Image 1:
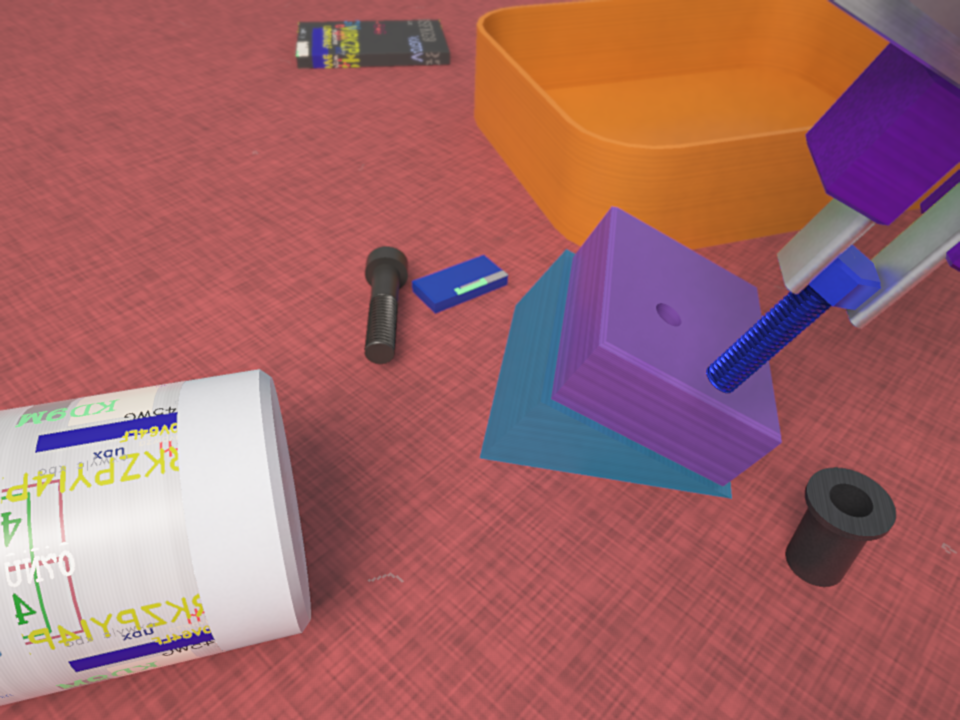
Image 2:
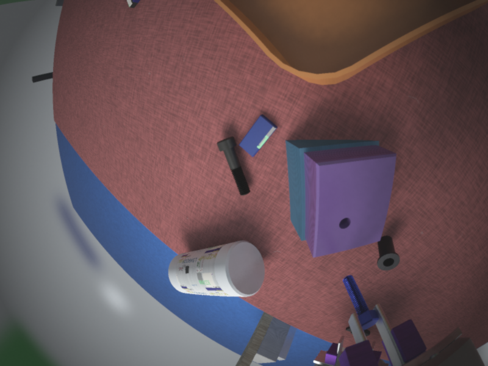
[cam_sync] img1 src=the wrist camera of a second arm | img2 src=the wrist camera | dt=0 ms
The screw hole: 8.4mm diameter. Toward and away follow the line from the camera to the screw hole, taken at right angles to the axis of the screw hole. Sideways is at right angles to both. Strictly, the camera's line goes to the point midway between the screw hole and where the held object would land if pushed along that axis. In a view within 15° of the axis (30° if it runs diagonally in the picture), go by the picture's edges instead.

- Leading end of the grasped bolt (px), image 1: (719, 380)
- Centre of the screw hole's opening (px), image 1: (668, 314)
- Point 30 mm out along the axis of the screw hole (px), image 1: (742, 236)
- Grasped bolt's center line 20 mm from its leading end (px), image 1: (782, 323)
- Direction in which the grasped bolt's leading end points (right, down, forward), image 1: [-0.45, 0.61, 0.66]
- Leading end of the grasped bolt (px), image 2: (347, 278)
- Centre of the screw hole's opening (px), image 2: (344, 223)
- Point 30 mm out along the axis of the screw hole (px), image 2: (367, 254)
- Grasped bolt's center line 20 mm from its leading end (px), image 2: (358, 300)
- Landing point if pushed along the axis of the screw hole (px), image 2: (340, 264)
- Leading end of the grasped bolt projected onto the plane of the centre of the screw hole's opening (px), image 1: (677, 417)
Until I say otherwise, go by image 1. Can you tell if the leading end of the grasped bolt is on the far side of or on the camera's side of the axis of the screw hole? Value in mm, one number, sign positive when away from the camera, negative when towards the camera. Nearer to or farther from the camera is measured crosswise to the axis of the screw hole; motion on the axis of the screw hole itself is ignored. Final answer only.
-33
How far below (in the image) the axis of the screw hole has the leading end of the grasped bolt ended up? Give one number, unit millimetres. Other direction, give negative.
20
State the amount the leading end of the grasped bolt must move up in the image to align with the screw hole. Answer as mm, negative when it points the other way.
20
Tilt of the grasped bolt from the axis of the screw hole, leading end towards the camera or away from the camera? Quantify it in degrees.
0°
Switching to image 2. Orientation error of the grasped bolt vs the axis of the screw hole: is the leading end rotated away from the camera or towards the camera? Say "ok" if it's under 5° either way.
ok
